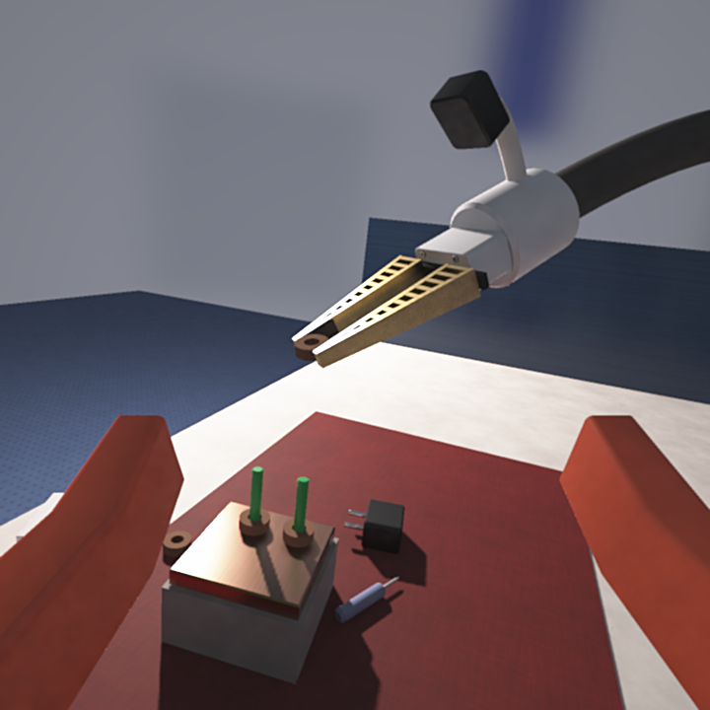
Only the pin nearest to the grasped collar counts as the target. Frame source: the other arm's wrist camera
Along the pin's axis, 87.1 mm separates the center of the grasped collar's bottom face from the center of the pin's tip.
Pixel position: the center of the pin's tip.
(303, 479)

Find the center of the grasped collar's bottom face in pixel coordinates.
(312, 353)

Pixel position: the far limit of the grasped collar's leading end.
(312, 345)

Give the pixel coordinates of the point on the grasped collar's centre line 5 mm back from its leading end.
(312, 345)

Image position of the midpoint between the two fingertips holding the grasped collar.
(307, 353)

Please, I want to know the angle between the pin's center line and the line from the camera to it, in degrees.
60°

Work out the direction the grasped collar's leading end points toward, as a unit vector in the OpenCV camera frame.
[0.03, 0.89, 0.46]

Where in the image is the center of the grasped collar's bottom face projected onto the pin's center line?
(315, 353)

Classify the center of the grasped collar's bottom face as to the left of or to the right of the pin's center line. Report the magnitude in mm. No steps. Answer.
Left, 1.5 mm

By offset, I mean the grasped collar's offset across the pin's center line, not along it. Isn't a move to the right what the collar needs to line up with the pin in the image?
Yes

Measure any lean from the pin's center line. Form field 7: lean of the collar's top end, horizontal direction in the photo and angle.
Left, 8°

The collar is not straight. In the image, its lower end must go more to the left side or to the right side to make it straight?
left

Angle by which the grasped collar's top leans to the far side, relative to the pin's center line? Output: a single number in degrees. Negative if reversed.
-13

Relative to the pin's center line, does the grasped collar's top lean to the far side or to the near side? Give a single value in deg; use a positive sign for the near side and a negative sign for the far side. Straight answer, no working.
13
